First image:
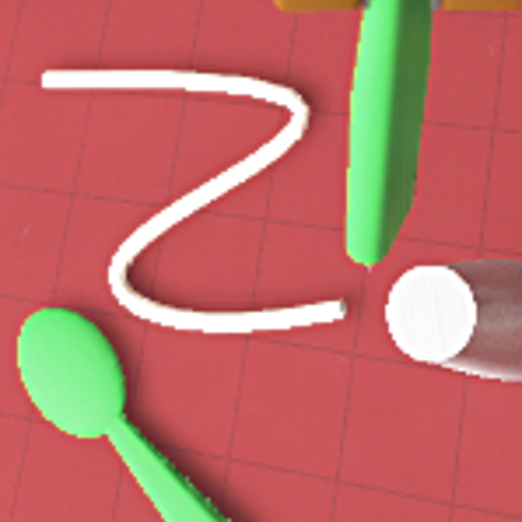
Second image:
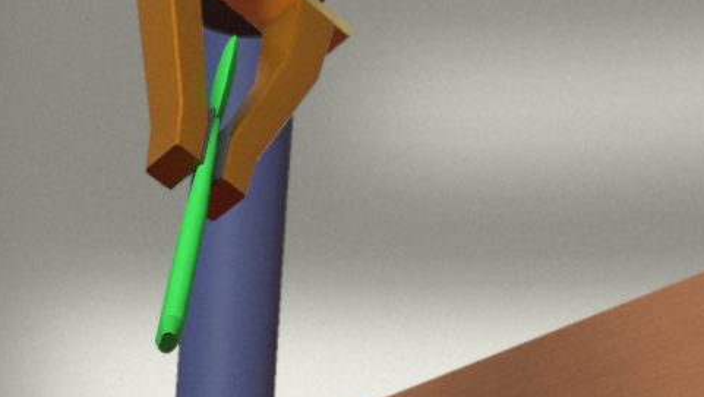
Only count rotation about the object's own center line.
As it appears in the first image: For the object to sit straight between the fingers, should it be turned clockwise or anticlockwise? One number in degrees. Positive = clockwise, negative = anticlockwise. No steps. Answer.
-28
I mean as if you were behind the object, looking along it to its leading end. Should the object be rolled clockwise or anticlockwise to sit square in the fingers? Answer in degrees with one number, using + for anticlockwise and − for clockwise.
28
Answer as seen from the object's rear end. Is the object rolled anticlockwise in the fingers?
no
